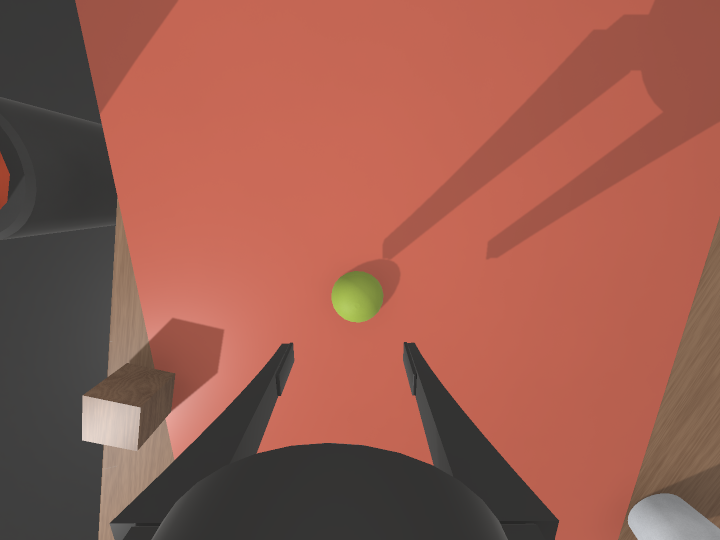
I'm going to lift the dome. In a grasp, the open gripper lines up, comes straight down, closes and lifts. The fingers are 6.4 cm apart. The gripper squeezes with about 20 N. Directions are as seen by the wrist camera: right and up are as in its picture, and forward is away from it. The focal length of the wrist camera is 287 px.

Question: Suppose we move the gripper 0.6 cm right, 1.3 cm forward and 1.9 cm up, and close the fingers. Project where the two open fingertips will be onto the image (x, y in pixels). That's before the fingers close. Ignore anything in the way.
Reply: [307, 316] and [409, 315]

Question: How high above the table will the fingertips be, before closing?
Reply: 3.0 cm

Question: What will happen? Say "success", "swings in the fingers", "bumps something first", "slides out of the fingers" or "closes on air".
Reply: closes on air

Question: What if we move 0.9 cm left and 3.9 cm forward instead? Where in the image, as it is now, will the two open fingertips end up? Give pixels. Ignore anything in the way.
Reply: [294, 336] and [382, 335]

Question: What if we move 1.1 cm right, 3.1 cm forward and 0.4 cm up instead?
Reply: [320, 333] and [413, 333]

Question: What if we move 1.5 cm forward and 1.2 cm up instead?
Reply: [299, 326] and [399, 325]
